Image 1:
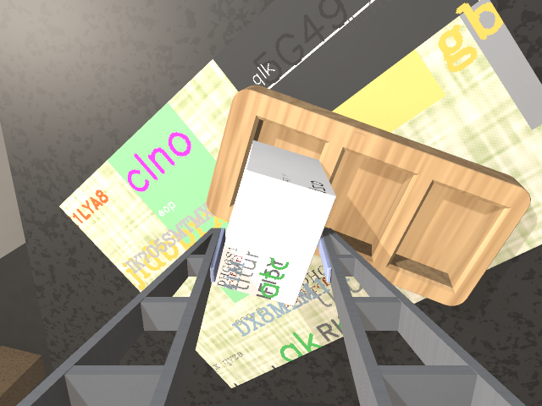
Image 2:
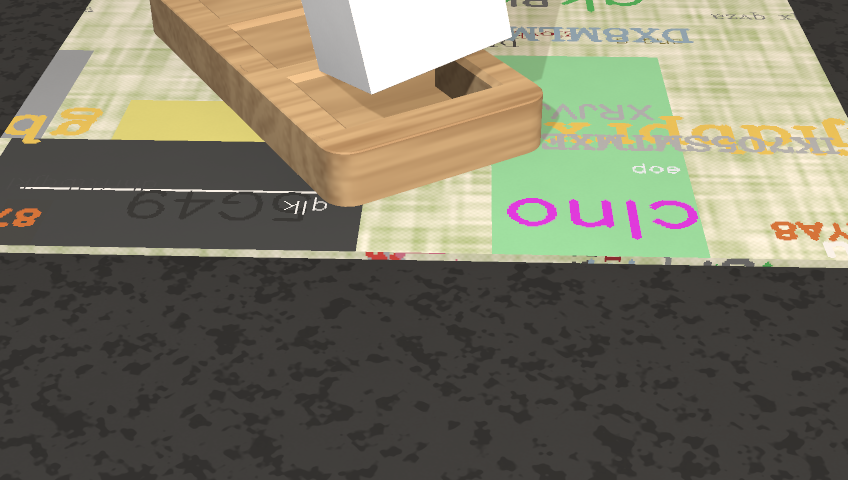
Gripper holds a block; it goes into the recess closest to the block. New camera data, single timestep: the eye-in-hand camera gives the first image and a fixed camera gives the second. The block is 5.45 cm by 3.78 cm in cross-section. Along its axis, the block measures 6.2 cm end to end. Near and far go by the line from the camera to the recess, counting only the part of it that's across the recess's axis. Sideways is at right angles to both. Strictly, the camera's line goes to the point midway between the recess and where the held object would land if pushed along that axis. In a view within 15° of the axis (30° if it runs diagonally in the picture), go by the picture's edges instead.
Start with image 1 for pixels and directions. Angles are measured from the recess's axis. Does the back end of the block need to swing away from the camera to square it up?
Yes
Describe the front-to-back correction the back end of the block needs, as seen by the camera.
Leaning away from the camera
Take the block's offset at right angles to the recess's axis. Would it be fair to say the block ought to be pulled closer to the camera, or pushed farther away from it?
pulled
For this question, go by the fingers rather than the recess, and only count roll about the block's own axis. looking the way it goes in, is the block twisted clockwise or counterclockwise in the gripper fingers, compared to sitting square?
clockwise
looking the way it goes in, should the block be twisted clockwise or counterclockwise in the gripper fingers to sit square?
counterclockwise
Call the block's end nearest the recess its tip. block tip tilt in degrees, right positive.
-9
